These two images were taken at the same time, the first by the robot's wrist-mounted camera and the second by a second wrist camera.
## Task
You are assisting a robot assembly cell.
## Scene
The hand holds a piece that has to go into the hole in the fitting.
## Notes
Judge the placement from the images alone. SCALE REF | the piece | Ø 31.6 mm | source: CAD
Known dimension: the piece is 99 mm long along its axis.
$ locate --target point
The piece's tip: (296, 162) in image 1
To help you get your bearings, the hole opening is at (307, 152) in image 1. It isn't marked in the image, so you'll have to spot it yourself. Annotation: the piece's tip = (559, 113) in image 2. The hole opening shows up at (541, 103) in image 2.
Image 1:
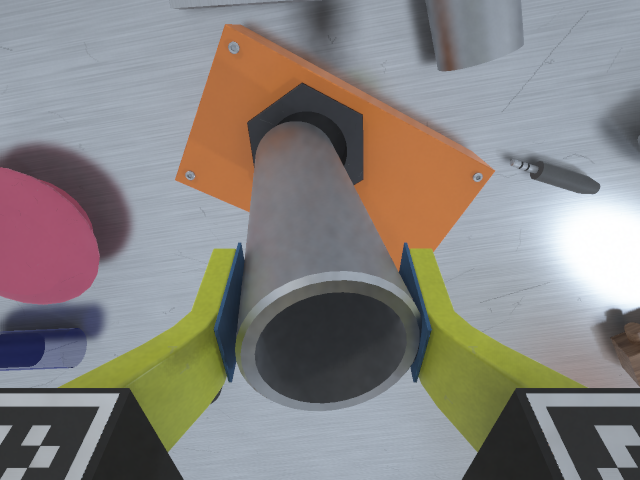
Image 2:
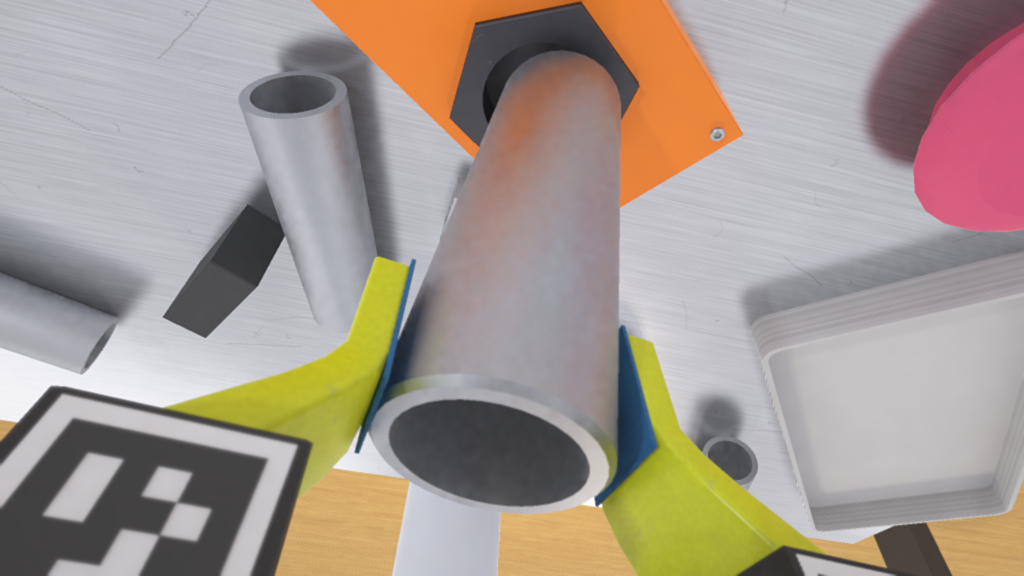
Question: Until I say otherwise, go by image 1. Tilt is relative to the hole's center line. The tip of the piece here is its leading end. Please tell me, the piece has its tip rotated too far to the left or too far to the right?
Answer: Too far to the left.
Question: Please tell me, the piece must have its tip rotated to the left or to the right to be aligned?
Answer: To the right.
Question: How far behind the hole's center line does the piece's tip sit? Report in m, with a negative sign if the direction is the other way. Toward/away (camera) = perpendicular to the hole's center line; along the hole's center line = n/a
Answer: 0.0028
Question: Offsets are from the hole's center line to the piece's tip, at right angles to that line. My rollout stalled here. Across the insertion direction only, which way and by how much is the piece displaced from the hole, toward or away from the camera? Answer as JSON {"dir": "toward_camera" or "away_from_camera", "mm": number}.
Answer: {"dir": "away_from_camera", "mm": 2.8}
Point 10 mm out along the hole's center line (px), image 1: (306, 160)
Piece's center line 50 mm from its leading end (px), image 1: (306, 219)
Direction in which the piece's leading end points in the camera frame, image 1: [-0.12, -0.49, 0.86]
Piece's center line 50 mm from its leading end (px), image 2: (535, 226)
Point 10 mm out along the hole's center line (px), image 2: (541, 121)
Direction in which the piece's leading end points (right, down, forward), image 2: [0.17, -0.68, 0.72]
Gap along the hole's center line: 0.0060 m
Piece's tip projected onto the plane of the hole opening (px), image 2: (559, 102)
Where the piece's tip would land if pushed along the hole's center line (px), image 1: (296, 157)
